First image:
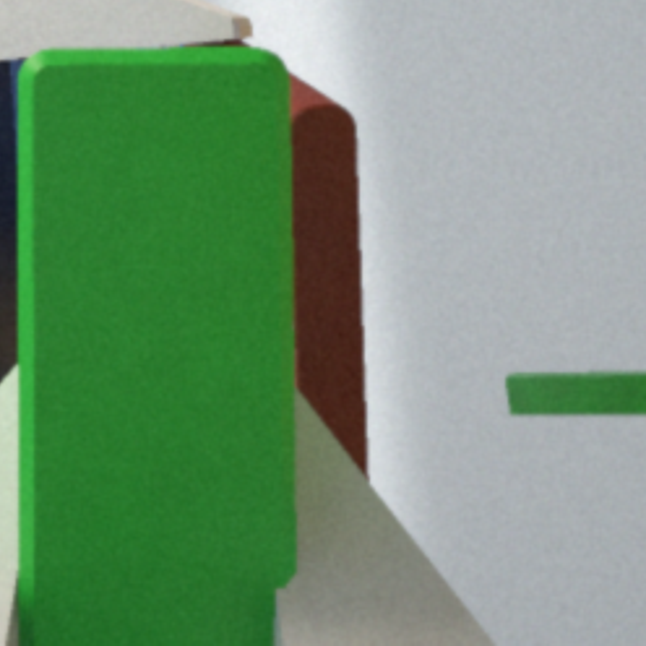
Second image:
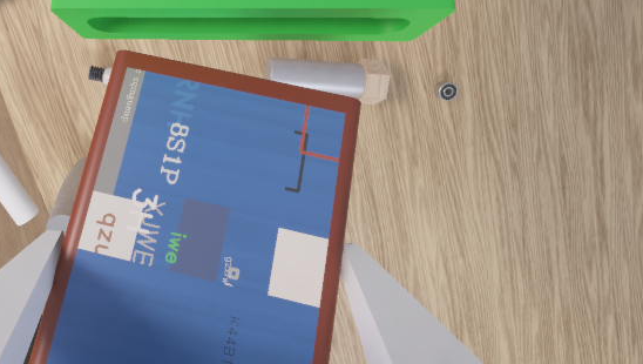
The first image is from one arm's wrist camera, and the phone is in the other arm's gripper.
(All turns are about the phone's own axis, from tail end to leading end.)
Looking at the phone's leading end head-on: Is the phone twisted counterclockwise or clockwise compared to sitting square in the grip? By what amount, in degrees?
0°
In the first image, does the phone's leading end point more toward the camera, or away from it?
toward
